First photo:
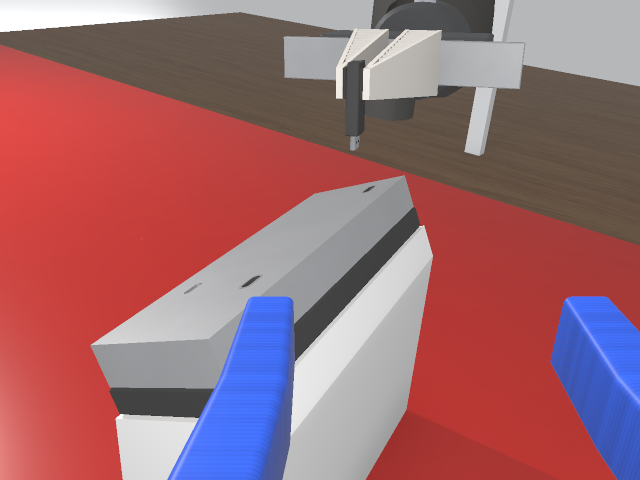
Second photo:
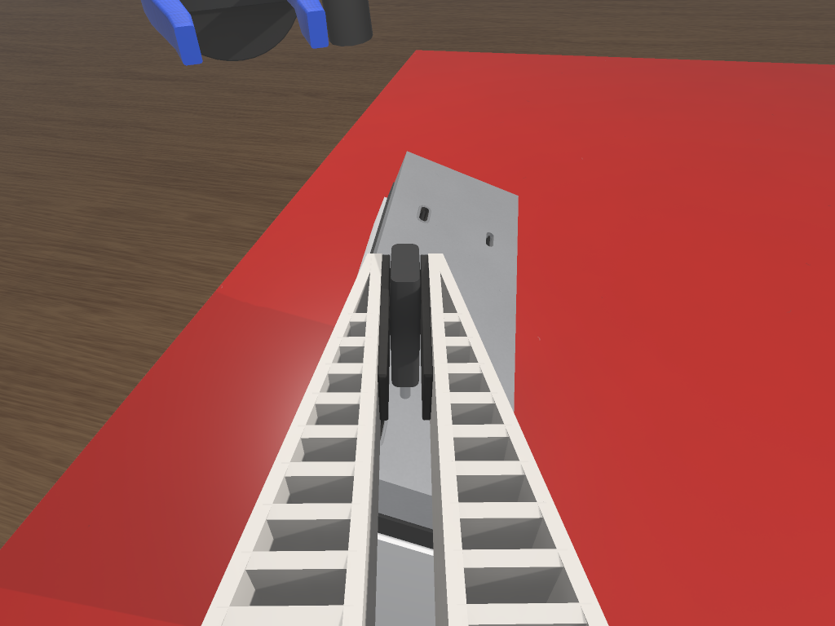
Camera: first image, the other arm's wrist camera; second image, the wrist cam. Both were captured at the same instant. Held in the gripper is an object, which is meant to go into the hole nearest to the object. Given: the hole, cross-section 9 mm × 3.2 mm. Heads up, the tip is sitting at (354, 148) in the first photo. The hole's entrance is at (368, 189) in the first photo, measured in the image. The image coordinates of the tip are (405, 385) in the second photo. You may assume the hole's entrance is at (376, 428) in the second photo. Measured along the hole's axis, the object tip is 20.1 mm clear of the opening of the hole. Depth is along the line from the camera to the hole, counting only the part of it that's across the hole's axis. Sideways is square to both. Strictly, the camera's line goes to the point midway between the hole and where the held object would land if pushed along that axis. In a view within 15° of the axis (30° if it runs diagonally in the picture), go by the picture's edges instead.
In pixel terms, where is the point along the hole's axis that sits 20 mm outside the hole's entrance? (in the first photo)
(356, 148)
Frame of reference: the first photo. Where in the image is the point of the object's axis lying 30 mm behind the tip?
(355, 82)
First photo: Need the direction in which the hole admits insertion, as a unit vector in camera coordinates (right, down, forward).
[0.31, 0.92, 0.26]
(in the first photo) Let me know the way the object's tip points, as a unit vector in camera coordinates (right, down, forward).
[0.00, 0.92, 0.39]
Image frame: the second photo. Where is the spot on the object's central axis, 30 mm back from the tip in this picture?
(405, 294)
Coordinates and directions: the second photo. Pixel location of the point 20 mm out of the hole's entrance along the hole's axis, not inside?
(401, 384)
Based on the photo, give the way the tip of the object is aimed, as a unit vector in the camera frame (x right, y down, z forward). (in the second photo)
[-0.01, 0.70, 0.72]
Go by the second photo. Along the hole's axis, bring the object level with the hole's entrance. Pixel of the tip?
(380, 429)
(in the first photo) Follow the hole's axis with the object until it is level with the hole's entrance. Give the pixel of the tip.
(367, 189)
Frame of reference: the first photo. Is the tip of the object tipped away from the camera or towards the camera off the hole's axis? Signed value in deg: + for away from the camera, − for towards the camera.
7
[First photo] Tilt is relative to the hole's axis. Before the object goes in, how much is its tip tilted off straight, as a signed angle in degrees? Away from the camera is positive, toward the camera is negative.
+7°
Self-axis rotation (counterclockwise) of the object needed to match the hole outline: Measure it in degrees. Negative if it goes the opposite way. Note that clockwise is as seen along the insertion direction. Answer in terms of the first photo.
-9
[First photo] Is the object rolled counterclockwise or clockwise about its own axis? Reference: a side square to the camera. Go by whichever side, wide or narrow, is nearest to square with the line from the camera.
Clockwise
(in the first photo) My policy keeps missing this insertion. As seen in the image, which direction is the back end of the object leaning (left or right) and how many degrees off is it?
Right, 18 degrees
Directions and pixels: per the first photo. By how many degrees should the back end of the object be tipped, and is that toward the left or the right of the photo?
18°, toward the left.
